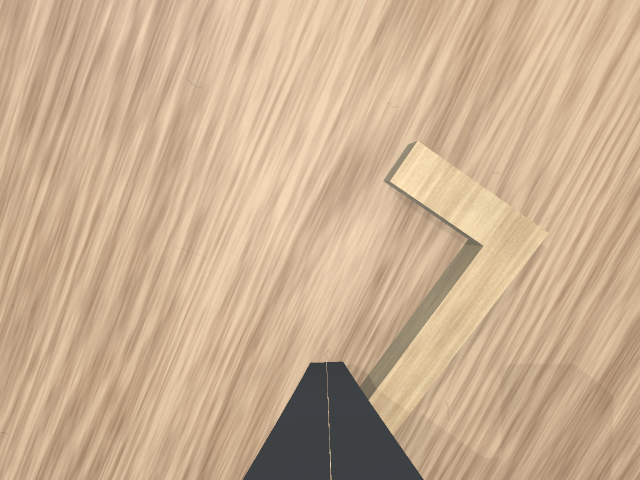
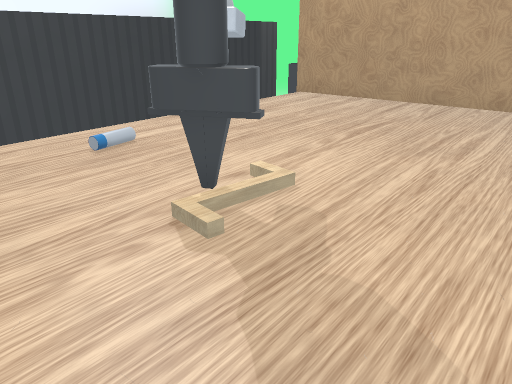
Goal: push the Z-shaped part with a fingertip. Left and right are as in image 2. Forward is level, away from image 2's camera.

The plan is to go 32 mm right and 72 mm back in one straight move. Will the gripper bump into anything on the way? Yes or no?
Yes
